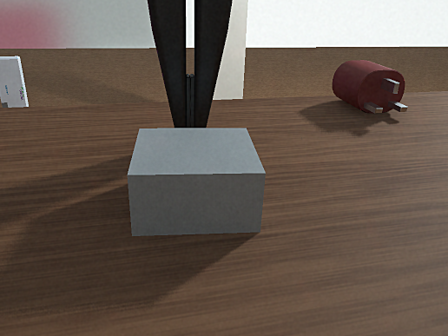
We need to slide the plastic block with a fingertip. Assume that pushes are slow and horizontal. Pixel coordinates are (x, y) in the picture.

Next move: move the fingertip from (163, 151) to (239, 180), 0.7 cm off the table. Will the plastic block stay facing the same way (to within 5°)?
No
